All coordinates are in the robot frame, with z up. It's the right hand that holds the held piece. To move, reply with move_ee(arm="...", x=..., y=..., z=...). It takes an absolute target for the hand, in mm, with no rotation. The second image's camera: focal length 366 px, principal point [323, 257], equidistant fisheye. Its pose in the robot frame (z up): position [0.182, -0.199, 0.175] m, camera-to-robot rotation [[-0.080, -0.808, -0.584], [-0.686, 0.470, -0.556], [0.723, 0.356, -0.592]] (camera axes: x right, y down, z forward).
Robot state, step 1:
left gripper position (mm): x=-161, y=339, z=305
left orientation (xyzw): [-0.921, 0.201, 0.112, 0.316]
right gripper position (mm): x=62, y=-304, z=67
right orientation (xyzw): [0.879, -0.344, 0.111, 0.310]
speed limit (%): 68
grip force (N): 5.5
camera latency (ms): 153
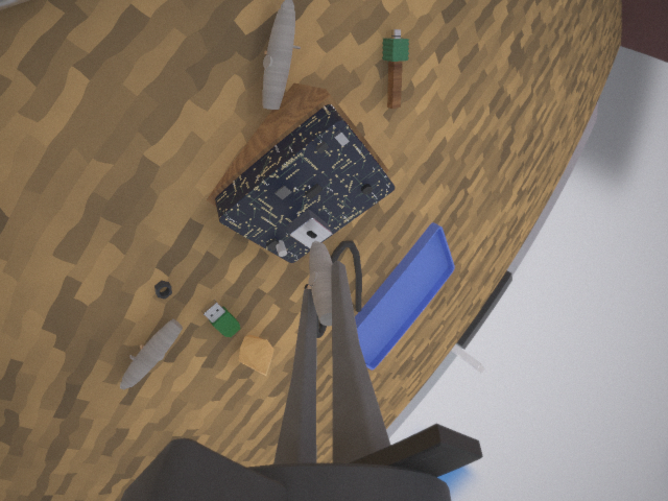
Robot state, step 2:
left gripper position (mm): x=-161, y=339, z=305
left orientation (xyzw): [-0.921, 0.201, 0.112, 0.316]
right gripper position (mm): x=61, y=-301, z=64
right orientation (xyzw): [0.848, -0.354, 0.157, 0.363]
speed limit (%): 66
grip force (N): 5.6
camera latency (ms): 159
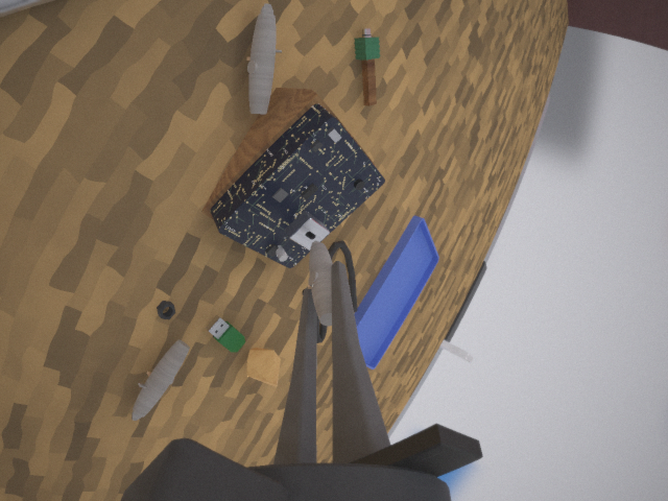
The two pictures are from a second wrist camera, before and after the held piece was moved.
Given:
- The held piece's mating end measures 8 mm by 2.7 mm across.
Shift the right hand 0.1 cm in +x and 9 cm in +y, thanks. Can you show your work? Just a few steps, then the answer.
Now at x=61, y=-301, z=64
Move by x=1, y=90, z=0
x: 61 + 1 = 62
y: -301 + 90 = -211
z: 64 + 0 = 64
=> move_ee(arm="right", x=62, y=-211, z=64)
